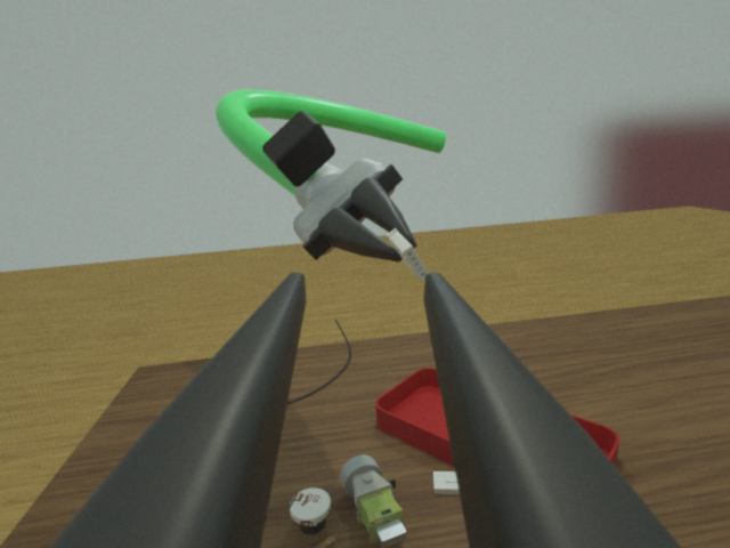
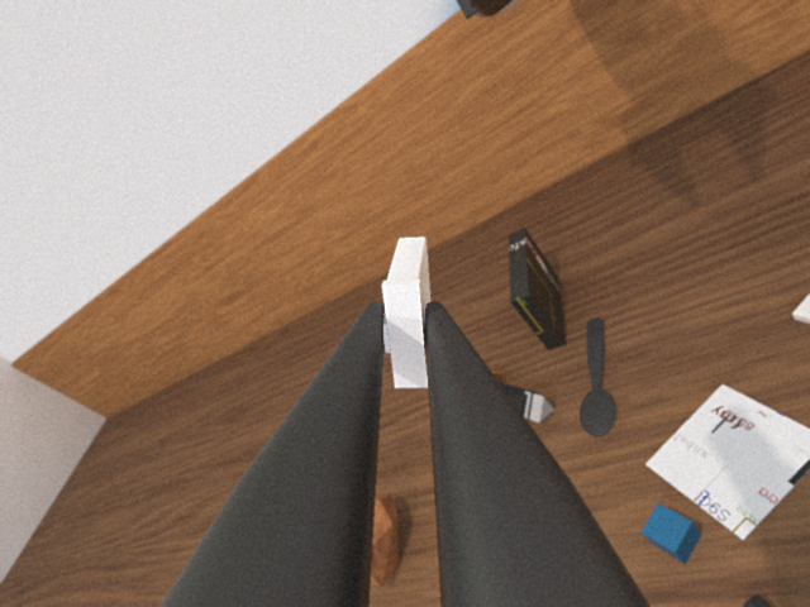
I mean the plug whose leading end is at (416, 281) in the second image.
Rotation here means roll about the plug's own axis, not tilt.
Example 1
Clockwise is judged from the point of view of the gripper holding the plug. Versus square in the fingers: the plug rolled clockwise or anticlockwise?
Anticlockwise

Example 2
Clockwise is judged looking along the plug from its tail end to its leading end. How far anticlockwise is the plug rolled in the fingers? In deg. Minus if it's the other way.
5

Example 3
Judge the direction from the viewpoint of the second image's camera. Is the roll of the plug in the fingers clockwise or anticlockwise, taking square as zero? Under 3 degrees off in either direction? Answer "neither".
Anticlockwise

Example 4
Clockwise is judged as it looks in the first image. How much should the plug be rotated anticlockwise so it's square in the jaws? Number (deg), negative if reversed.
5
